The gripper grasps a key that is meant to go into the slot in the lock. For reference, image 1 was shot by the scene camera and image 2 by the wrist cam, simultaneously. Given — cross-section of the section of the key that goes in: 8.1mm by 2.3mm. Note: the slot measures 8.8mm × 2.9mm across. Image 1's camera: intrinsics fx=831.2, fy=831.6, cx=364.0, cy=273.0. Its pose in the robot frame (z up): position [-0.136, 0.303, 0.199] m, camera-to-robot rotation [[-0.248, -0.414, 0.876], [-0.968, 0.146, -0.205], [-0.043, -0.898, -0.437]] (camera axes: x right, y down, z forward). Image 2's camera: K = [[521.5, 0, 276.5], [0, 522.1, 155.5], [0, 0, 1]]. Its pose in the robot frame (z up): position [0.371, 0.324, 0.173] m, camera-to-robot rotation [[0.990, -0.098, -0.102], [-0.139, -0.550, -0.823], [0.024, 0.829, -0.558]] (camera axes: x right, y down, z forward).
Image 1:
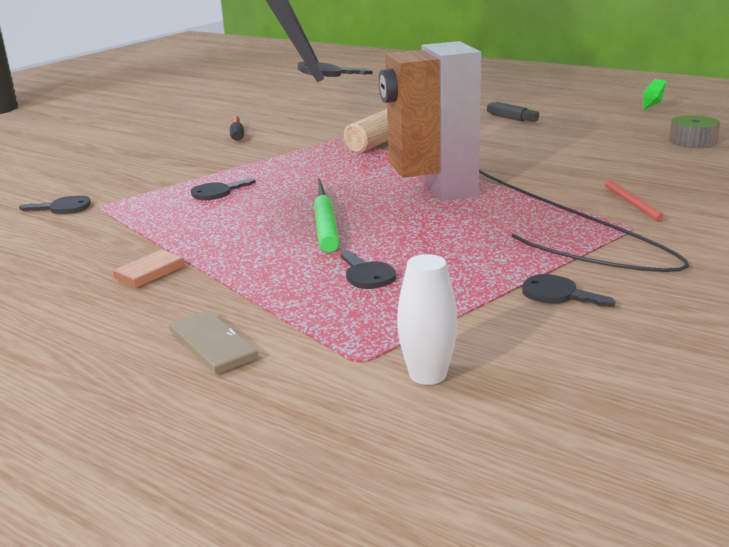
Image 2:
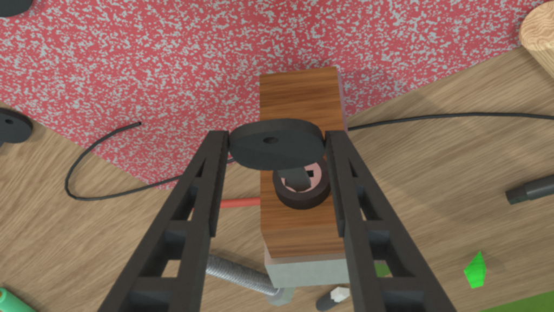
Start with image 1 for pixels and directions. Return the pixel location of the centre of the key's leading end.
[371, 72]
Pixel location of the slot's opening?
[382, 86]
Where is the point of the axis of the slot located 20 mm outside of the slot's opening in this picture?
[351, 89]
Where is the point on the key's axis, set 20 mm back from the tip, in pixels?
[341, 70]
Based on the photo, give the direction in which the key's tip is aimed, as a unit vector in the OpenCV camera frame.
[0.93, -0.03, 0.36]
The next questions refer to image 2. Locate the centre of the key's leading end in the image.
[300, 188]
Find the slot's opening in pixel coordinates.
[301, 174]
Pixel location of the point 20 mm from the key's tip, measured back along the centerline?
[287, 165]
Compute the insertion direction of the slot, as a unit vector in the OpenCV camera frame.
[0.14, 0.55, 0.82]
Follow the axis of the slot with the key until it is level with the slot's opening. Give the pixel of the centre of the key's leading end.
[302, 198]
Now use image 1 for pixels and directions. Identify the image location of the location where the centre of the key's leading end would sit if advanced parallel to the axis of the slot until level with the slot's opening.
[382, 71]
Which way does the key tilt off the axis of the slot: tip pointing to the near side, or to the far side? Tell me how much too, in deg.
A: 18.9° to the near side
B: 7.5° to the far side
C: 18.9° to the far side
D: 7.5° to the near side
B
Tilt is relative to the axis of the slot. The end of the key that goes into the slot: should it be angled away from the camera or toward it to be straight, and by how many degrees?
Toward the camera, 7.5°
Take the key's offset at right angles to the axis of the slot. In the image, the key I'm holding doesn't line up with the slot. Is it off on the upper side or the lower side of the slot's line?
upper
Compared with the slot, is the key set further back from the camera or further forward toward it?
Further forward
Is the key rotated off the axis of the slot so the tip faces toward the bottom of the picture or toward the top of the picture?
Down
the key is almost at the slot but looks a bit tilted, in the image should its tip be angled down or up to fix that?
its tip should be angled up.
